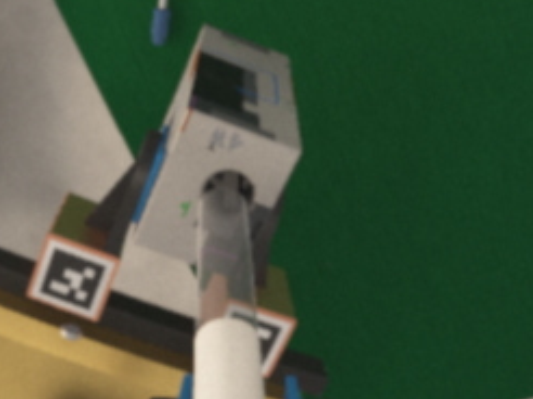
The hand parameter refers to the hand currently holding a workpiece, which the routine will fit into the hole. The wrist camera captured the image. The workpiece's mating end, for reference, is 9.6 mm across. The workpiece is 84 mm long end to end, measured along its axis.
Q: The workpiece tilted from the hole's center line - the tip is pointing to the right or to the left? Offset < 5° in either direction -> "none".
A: none
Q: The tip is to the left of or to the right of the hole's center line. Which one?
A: Left
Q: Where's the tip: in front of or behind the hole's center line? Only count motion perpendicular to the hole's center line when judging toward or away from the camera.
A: Behind
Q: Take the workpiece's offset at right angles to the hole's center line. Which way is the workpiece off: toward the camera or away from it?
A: Away from the camera, 1.5 mm.
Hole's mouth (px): (229, 195)
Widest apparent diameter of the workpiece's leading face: 43 px
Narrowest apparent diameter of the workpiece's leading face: 37 px
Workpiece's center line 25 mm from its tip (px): (224, 279)
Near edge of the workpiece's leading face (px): (223, 187)
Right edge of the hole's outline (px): (254, 196)
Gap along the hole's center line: 2.1 mm
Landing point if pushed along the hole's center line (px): (222, 201)
